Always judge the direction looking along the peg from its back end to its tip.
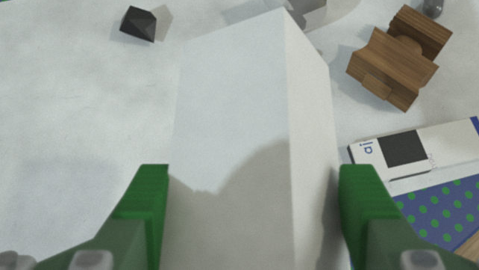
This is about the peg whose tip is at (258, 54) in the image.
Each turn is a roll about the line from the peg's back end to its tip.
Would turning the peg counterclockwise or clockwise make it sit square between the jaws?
Clockwise
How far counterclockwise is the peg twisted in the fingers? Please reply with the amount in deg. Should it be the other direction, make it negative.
29
